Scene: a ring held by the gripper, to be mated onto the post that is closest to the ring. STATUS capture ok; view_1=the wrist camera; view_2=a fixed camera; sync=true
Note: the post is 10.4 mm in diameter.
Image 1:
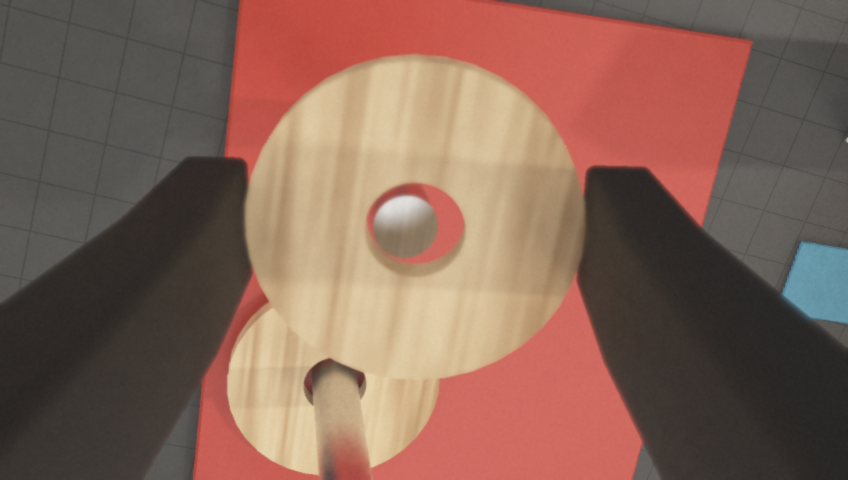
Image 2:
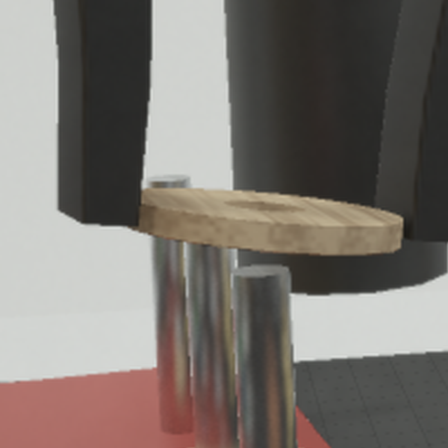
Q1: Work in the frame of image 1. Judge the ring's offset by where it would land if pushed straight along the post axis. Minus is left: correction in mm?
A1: -1.9 mm
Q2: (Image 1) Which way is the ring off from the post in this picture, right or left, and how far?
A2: Right, 1.9 mm
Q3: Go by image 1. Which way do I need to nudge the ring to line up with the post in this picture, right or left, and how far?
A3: Left, 1.9 mm
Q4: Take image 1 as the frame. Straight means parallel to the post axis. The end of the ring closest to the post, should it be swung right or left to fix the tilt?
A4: It should be swung left.
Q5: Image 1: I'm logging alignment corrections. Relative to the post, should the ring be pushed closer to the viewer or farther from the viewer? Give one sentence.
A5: It should be pushed farther from the viewer.
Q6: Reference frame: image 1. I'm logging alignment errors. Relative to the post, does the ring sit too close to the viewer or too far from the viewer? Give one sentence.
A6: It sits too close to the viewer.
